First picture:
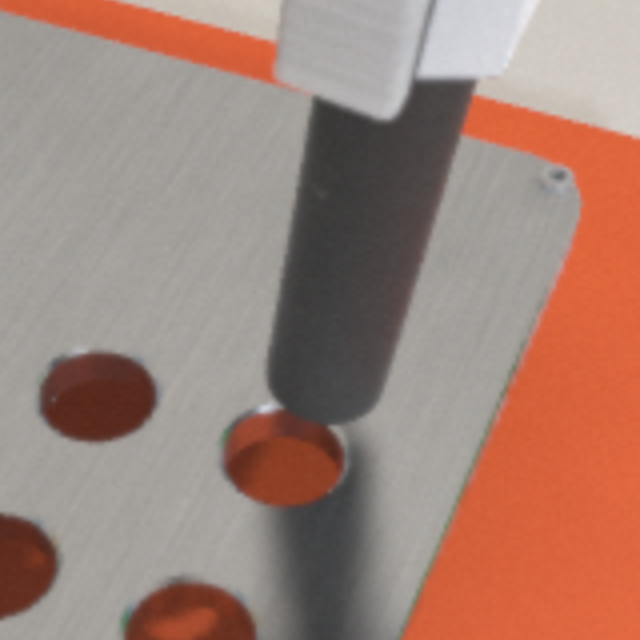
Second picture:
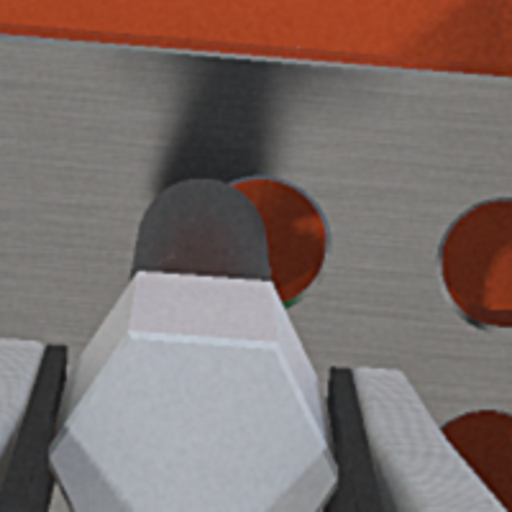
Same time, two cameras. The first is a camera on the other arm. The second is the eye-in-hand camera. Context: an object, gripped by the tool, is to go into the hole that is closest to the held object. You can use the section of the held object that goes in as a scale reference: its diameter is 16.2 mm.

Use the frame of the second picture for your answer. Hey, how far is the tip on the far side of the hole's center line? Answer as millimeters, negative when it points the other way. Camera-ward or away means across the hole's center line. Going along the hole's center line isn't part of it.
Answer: -2.1
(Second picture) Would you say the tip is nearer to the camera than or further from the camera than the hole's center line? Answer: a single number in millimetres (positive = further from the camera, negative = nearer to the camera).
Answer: -2.1
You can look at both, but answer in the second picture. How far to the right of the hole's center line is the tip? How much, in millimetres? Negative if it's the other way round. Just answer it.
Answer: -7.6
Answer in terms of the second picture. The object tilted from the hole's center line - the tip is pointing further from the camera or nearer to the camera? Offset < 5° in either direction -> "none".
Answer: Further
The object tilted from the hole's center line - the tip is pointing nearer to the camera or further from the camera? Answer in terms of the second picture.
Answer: Further
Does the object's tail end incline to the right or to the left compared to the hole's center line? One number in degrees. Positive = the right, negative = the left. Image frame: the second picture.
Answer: +2
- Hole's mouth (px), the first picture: [283, 453]
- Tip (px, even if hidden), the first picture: [323, 382]
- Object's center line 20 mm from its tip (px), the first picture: [347, 283]
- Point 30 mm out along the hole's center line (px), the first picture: [292, 295]
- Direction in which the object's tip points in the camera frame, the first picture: [-0.08, 0.46, 0.88]
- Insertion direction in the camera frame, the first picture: [0.00, 0.53, 0.85]
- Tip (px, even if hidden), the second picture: [201, 240]
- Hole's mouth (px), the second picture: [261, 244]
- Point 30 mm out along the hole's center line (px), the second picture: [254, 333]
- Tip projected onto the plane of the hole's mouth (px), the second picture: [205, 220]
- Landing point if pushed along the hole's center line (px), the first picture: [320, 420]
